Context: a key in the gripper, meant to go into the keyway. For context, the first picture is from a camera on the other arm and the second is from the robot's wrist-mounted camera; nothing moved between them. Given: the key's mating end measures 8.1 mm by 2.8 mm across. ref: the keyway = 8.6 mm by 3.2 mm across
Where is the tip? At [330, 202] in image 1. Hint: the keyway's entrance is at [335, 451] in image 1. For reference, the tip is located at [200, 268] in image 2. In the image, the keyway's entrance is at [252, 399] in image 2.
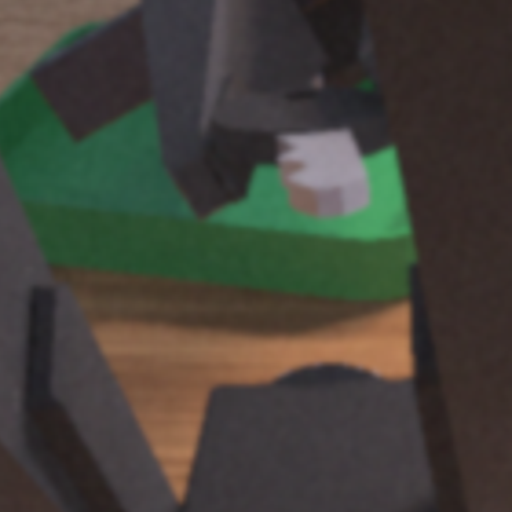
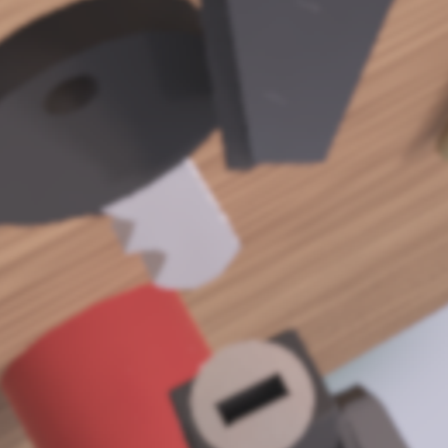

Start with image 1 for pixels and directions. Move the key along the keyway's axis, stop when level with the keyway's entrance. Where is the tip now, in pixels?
[293, 439]

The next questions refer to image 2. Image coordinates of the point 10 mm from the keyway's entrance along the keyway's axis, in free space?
[247, 374]

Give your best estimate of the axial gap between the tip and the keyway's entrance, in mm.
50.0

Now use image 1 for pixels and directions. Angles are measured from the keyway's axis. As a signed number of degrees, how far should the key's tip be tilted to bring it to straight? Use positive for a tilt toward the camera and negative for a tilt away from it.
-5.6°

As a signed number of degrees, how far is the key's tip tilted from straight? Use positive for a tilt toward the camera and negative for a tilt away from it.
+5.6°

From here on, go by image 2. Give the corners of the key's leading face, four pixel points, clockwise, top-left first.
[181, 262], [205, 248], [219, 275], [194, 288]

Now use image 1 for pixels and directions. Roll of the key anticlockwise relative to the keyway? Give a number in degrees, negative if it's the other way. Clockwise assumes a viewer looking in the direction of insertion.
-0.5

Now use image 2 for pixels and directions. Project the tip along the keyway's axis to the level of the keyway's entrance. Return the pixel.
[234, 419]

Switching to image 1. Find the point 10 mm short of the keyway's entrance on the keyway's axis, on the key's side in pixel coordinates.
[341, 392]

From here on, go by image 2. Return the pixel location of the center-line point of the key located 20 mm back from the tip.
[136, 179]

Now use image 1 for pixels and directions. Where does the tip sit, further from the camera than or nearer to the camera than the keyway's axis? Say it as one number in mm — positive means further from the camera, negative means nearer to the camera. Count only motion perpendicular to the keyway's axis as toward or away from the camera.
-0.5

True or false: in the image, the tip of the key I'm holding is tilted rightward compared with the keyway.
True

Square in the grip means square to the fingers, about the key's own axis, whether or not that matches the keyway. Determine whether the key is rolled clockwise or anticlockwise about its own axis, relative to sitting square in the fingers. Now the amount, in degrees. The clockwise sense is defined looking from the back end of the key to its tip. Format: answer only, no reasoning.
25.8 deg anticlockwise
